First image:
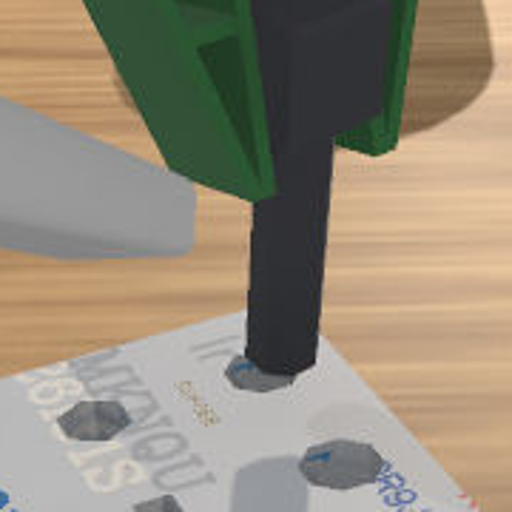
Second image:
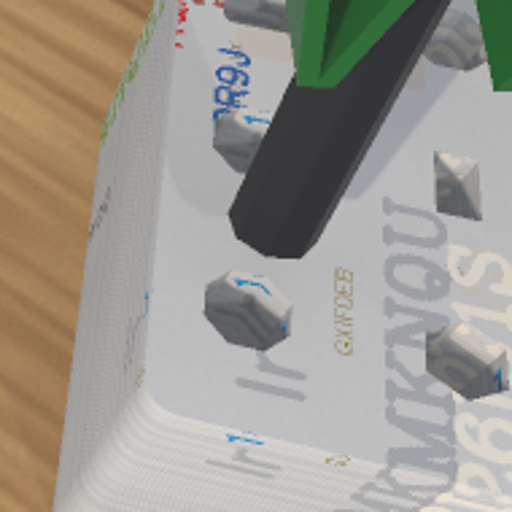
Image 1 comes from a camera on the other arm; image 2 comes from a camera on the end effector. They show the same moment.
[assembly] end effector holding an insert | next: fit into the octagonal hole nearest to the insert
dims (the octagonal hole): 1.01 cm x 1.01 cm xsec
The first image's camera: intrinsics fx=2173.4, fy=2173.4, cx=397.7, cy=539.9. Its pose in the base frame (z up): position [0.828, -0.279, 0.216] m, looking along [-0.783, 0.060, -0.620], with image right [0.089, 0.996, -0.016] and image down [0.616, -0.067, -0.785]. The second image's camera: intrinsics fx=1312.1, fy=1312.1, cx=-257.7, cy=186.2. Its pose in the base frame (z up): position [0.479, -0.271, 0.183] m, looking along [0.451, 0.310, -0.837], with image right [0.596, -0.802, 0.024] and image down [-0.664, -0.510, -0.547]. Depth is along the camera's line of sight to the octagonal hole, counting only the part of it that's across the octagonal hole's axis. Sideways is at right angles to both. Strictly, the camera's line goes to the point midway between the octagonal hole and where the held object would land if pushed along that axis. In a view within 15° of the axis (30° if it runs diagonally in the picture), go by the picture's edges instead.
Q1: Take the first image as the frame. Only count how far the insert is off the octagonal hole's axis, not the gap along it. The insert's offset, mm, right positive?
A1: 2.8 mm

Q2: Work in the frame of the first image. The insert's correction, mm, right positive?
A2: -2.8 mm

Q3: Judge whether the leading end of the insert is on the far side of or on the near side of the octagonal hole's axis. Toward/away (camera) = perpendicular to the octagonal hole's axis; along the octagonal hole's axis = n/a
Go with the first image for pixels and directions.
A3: near side

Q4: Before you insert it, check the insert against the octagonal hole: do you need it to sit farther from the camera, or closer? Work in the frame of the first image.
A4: Farther

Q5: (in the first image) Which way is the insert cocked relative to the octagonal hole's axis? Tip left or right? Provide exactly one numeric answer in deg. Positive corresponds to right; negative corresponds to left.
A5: -5

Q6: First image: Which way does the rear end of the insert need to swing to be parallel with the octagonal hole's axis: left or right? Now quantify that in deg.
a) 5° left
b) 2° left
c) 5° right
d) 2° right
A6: a

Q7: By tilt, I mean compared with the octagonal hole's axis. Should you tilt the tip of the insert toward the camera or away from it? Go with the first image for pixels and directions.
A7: toward

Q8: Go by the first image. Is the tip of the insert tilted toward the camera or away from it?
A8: away

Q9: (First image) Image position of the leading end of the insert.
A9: (281,351)

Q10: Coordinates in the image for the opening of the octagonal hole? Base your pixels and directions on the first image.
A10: (262,371)

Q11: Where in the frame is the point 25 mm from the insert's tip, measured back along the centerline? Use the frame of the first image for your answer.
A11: (291,208)

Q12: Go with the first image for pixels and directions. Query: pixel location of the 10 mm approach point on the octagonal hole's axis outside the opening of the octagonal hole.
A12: (258,310)

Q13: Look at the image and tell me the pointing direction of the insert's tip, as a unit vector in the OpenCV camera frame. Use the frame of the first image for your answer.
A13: [-0.09, 0.66, 0.75]

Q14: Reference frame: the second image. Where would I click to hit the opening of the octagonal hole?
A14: (248,309)

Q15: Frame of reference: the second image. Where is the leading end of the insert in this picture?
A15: (271,227)

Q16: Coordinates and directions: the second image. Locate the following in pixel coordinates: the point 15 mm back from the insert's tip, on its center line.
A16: (320,133)

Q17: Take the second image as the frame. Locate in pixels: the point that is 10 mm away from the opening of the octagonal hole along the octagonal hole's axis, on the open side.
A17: (279,267)

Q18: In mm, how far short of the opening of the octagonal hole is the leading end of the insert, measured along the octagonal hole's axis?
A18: 7.3 mm

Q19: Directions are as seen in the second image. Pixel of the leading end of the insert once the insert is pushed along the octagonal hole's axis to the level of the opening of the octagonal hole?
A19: (250,259)

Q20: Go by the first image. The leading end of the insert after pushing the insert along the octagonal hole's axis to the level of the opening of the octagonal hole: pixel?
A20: (284,396)

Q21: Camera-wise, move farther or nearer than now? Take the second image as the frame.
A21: Nearer

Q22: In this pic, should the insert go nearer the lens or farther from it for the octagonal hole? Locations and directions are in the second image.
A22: Nearer
